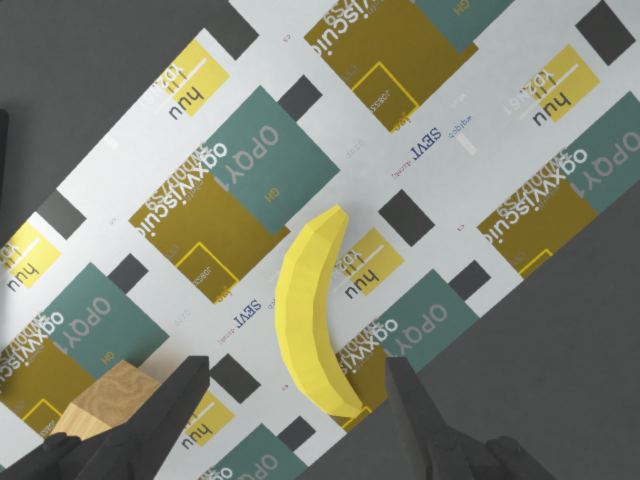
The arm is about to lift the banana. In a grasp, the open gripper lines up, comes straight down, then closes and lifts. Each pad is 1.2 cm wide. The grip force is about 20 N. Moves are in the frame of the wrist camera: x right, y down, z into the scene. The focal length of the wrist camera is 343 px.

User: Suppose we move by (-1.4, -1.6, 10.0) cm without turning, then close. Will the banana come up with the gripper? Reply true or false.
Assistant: true

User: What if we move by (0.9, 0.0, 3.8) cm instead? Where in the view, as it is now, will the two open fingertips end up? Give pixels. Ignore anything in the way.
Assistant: (253, 341) and (389, 342)

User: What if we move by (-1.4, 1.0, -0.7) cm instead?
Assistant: (164, 406) and (349, 407)

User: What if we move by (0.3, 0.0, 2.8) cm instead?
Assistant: (235, 347) and (379, 348)

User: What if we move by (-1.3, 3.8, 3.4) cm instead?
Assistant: (205, 422) and (344, 423)

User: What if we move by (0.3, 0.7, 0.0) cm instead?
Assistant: (216, 388) and (391, 389)

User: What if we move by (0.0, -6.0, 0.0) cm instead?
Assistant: (209, 215) and (384, 215)

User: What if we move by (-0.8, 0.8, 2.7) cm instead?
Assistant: (211, 364) and (357, 365)
